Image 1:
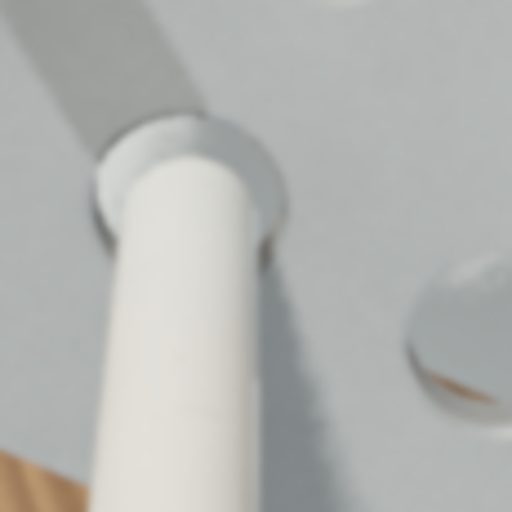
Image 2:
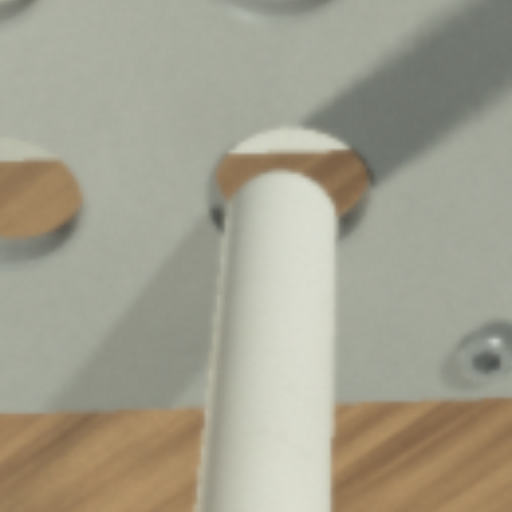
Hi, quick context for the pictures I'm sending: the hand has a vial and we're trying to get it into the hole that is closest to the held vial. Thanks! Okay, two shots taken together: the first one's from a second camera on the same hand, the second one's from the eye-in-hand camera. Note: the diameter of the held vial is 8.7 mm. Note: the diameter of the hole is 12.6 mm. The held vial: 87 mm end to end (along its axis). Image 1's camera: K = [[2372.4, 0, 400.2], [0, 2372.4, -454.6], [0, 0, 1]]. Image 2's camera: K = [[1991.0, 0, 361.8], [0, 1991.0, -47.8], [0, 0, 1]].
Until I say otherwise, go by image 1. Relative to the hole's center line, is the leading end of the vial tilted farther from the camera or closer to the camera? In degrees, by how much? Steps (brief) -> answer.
Leading end at [189, 214]
30 mm back along its center line: [175, 478]
If it were straight, that would be at [145, 474]
The difference has a component of 0.0 px farther from the camera
At about 17.36 px/mm, that's 0.0 / 17.36 = 0.0 mm
Its tail end leans asin(0.0 / 30) = 0° that way
Final answer: 0 degrees
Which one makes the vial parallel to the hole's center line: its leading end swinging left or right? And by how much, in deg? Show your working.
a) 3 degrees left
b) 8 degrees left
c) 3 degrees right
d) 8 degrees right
Leading end at [189, 214]
30 mm back along its center line: [175, 478]
If it were straight, that would be at [145, 474]
The difference has a component of 31.0 px right
At about 19.01 px/mm, that's 31.0 / 19.01 = 1.6 mm
Its tail end leans asin(1.6 / 30) = 3° that way, so its leading end points left
Final answer: c
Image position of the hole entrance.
[186, 209]
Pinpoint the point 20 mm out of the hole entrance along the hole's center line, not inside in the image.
[158, 366]
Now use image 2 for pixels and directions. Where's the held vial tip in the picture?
[281, 212]
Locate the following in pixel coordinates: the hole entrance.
[291, 196]
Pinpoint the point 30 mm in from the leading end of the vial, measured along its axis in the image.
[264, 480]
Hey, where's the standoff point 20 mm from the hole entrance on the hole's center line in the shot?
[287, 370]
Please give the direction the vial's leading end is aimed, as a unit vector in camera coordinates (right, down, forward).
[0.00, -0.47, 0.88]
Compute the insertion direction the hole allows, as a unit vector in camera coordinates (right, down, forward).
[-0.02, -0.52, 0.86]
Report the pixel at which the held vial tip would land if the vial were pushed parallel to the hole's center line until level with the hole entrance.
[281, 195]
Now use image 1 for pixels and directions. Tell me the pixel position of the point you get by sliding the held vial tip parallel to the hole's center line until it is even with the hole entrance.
[191, 199]
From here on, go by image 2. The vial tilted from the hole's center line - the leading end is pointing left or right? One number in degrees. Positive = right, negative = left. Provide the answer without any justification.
1
